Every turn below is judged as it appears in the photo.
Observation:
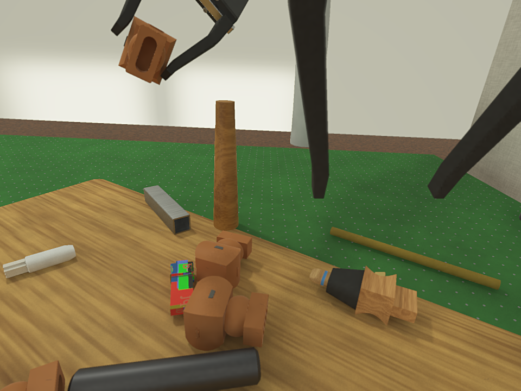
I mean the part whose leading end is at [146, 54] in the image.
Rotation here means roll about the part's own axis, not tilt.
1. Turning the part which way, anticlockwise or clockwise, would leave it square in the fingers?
clockwise
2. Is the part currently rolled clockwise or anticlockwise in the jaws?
anticlockwise
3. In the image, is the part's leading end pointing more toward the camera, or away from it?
toward
